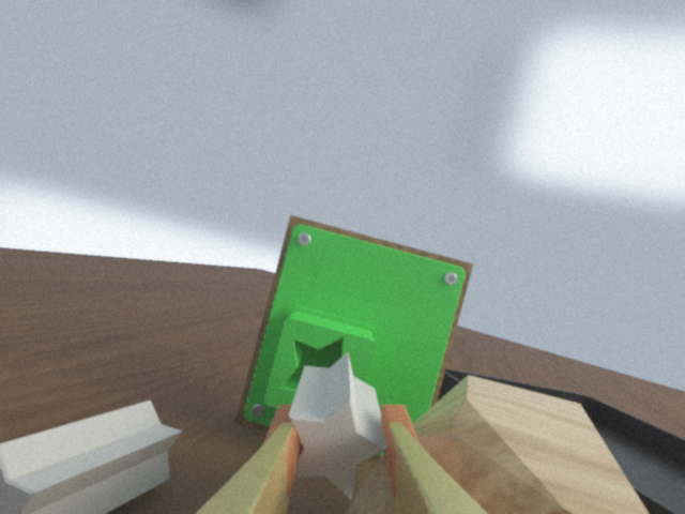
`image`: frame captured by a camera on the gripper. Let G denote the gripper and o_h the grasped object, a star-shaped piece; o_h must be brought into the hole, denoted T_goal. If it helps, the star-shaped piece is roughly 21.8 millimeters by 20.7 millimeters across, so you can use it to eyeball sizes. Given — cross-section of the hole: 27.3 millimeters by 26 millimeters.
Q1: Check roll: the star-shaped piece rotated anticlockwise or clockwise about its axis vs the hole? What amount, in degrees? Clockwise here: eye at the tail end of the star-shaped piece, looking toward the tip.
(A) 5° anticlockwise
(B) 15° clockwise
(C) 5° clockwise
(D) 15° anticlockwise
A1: D

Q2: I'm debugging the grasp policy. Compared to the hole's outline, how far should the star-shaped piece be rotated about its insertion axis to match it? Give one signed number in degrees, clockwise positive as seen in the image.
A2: 15°

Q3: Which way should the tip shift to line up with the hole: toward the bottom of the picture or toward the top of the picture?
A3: down

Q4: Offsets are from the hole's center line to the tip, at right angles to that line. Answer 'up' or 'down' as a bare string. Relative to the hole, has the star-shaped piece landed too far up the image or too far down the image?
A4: up

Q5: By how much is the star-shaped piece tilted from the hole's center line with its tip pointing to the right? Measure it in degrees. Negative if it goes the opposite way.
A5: 0

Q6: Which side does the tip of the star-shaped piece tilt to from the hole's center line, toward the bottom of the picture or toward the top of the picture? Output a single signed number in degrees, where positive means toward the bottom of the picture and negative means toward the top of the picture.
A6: 0

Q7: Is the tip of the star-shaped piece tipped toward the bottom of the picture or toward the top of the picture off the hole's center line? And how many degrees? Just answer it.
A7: 0°

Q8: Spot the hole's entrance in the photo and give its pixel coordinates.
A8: [319, 372]

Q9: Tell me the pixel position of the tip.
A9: [336, 388]

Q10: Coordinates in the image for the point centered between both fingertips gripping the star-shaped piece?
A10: [341, 423]

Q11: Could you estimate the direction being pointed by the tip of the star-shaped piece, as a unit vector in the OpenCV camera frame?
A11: [0.00, 0.00, 1.00]

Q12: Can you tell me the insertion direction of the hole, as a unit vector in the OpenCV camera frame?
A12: [0.00, 0.00, 1.00]

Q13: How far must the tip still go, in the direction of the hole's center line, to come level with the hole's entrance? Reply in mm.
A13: Can't tell exactly when looking along the axis: probably 10 to 28 mm. A look from the side would help.

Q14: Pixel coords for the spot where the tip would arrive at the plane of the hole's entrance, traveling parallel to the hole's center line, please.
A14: [336, 369]
